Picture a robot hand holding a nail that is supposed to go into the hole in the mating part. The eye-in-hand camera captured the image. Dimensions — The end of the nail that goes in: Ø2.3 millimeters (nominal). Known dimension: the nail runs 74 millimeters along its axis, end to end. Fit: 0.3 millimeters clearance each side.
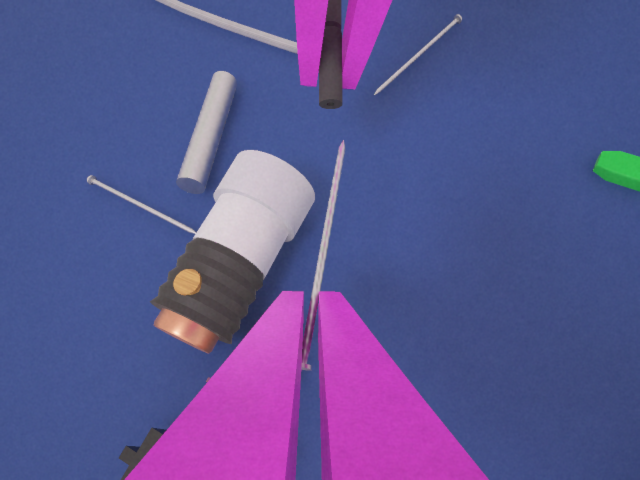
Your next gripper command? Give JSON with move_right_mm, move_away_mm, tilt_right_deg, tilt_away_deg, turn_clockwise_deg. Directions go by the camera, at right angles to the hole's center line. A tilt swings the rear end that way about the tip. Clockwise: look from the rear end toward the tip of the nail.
{"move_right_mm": -4.2, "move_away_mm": 6.2, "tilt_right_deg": 9, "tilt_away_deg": 19, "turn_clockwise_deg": 0}
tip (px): (343, 140)
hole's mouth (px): (330, 104)
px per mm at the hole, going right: 2.8
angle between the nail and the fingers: 57 degrees
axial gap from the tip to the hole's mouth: 15.3 mm
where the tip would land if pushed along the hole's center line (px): (343, 96)
